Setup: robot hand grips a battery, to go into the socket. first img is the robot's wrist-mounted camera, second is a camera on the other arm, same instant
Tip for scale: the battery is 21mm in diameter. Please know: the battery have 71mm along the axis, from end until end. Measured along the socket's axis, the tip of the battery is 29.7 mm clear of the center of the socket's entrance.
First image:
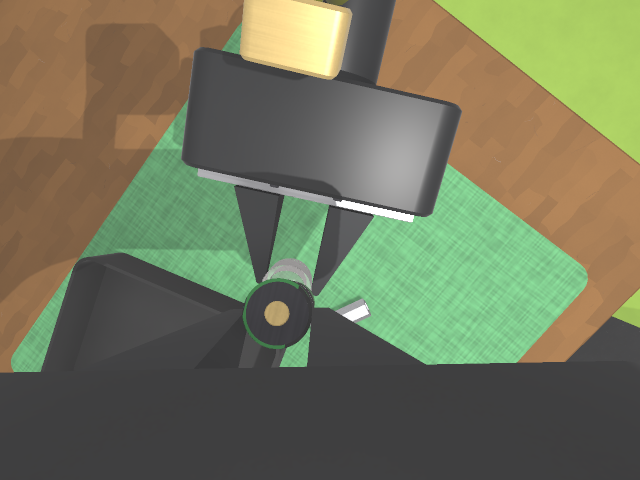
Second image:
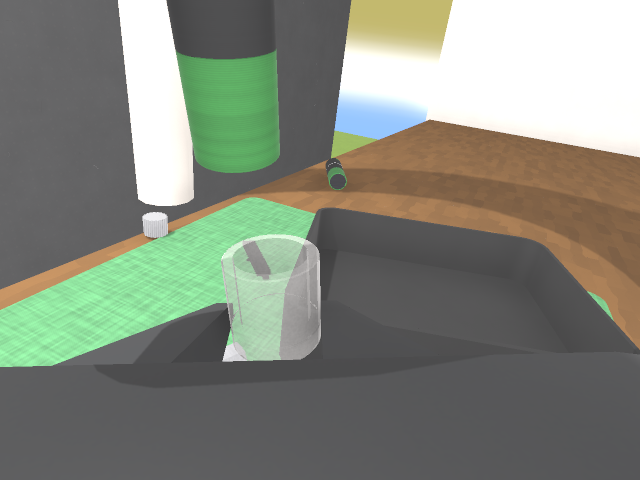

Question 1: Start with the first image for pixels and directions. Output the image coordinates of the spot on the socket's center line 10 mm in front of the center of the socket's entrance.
(284, 294)

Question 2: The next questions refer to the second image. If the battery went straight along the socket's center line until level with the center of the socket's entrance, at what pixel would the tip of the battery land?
(249, 257)

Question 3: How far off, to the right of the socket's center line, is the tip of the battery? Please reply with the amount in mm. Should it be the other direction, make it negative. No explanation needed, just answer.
-6

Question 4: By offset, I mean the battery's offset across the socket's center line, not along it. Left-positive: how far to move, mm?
-6 mm

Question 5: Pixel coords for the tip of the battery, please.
(238, 154)

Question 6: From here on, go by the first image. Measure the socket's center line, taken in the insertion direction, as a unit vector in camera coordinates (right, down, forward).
[0.00, -0.08, 1.00]

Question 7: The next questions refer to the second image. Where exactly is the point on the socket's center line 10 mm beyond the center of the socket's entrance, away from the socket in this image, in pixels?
(268, 223)

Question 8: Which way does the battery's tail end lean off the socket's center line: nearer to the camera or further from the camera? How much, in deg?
12° nearer

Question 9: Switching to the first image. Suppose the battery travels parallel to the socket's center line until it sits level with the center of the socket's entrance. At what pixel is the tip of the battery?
(296, 290)

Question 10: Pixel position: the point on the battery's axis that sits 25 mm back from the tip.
(288, 305)

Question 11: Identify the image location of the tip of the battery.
(293, 303)

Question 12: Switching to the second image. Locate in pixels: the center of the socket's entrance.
(270, 254)

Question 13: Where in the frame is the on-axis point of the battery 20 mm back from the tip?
(229, 70)

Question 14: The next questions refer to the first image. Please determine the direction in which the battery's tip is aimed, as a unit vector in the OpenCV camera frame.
[0.00, 0.12, 0.99]

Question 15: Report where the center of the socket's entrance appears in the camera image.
(285, 290)
